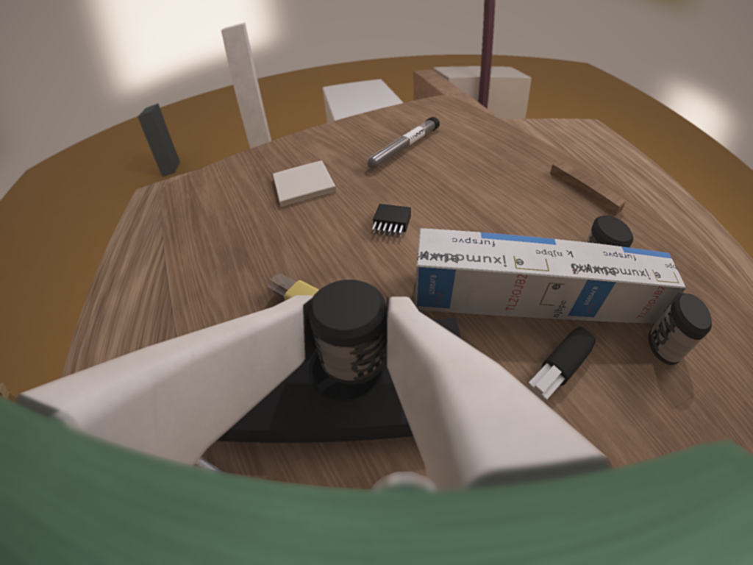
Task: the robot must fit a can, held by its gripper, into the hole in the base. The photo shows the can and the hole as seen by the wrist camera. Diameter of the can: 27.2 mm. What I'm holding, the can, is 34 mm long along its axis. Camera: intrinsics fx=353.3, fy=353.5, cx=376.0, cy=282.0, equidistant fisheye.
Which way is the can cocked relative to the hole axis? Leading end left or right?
Left

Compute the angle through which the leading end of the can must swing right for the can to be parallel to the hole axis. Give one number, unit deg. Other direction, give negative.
2.9

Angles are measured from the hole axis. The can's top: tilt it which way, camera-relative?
Toward the camera.

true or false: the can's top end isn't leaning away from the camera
false

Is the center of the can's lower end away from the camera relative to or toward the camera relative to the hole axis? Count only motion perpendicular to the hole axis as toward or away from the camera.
Away

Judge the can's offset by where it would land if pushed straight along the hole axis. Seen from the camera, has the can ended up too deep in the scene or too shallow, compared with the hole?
Too deep

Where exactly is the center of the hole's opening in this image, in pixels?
x=344, y=367

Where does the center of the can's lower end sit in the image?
x=353, y=358

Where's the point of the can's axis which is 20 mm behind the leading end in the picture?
x=349, y=328

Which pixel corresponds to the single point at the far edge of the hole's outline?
x=338, y=340

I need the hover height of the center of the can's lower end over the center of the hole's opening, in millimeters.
4 mm

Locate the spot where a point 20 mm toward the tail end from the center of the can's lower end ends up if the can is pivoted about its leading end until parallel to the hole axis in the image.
x=347, y=331

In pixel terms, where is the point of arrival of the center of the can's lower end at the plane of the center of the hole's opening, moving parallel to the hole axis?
x=354, y=362

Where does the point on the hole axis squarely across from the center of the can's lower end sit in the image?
x=343, y=363
